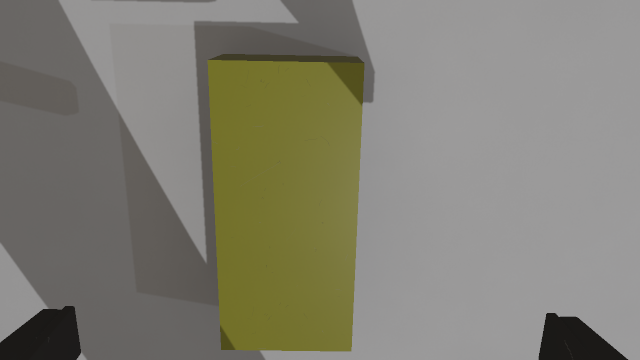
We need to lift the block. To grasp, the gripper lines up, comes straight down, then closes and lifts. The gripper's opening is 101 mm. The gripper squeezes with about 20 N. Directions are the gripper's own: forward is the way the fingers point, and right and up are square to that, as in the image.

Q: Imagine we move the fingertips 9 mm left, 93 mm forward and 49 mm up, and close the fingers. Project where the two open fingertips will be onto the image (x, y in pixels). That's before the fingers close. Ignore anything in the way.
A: (151, 62) and (429, 68)

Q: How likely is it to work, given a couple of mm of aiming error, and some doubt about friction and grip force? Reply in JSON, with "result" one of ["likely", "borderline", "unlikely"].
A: {"result": "likely"}
